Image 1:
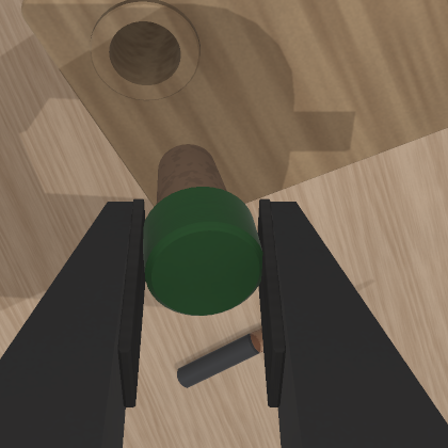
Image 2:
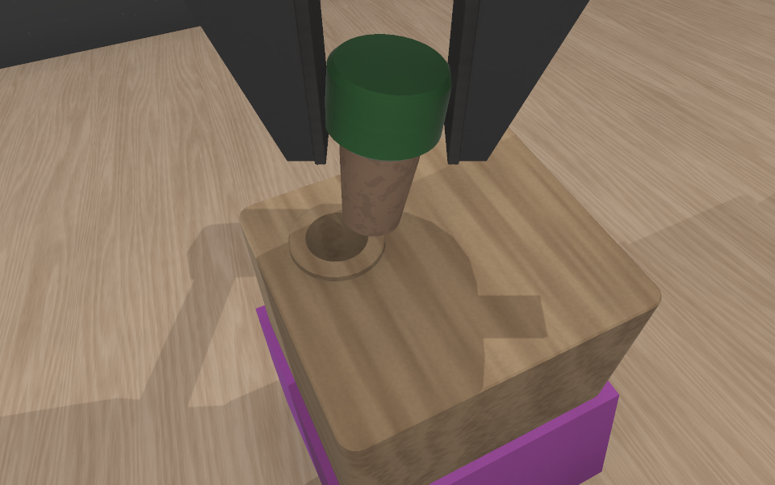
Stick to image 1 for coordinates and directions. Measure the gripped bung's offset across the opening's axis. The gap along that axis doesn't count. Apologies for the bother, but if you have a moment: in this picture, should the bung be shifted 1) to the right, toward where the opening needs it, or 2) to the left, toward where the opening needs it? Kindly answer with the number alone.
2
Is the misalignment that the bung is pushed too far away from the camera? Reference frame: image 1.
Yes
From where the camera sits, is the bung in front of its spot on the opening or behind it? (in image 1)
behind
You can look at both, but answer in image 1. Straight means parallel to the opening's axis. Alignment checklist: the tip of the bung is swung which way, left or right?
left
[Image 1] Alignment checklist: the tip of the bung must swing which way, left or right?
right
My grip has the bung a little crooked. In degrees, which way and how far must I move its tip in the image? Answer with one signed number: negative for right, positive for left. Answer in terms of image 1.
-6.0°
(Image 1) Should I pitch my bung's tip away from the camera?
No.
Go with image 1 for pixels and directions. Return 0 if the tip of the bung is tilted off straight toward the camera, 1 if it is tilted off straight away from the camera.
1
